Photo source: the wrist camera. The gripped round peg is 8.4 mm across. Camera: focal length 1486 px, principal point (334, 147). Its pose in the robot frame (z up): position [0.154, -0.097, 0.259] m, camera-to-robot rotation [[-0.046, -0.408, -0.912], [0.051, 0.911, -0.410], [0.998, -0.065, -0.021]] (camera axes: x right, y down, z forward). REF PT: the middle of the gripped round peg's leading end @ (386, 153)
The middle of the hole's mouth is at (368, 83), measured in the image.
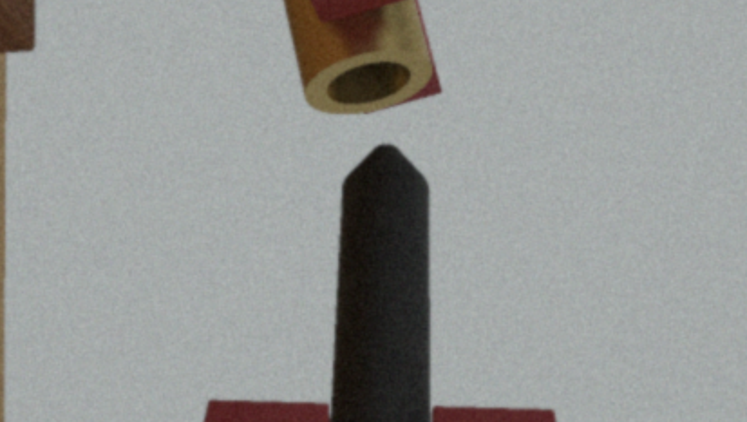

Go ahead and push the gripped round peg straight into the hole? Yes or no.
No. Tilt the gripped round peg's tail end 11° to the right and 22° further from the camera, pivoting on its leading end. Shift the gripped round peg 1 mm further from the camera. Then guide it straight in.
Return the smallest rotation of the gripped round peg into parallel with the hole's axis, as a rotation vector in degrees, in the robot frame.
[13, -3, 21]
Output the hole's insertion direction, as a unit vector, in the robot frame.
[0.00, -0.99, -0.15]
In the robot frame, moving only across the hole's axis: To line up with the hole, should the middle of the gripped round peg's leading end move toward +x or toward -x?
-x
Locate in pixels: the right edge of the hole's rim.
(410, 73)
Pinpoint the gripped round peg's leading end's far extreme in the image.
(387, 162)
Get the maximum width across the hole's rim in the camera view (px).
87
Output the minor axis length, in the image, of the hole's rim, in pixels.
38
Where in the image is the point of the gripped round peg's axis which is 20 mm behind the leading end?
(382, 314)
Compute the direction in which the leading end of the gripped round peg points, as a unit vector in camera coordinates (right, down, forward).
[0.04, -0.71, 0.70]
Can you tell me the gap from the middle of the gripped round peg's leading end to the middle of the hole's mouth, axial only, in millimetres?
9
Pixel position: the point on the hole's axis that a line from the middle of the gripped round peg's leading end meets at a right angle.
(387, 159)
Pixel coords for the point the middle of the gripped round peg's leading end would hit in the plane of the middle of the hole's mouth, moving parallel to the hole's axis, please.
(367, 77)
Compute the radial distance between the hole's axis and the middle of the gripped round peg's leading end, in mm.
1
